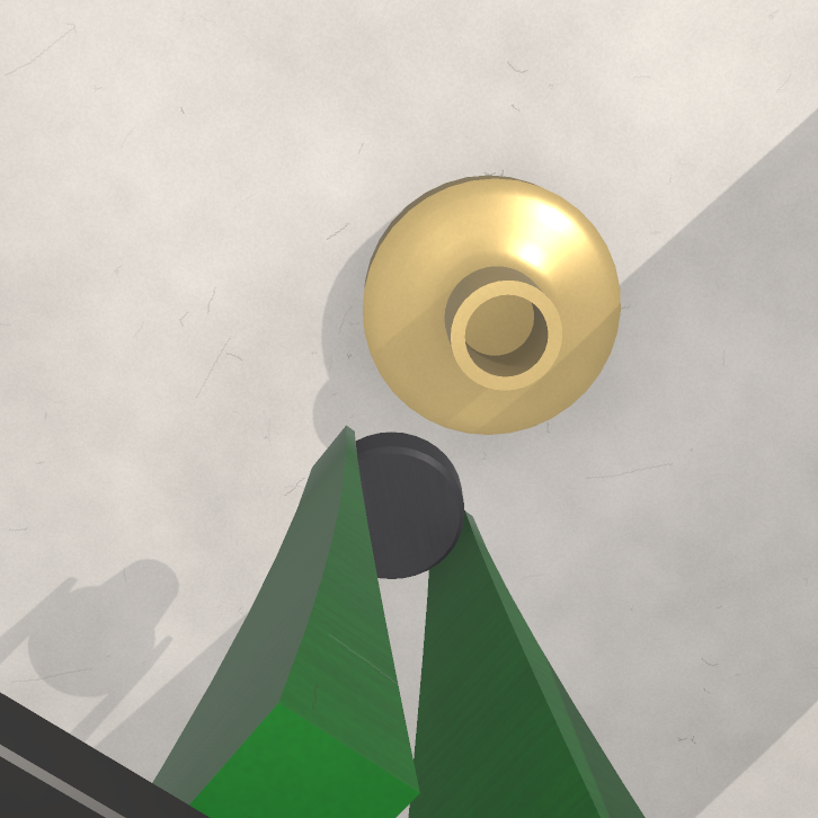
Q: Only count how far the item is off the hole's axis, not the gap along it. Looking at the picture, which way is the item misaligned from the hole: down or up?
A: Down

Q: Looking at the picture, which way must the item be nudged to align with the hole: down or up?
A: Up

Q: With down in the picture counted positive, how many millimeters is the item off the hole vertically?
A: 19.3 mm

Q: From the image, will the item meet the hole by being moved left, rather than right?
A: No

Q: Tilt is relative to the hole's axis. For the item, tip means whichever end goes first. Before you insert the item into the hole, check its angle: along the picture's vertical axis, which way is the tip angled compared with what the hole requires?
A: Up

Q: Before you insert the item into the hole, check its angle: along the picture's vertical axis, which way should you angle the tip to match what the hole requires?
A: Down

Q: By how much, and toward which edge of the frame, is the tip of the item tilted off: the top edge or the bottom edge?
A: 4° toward the top edge
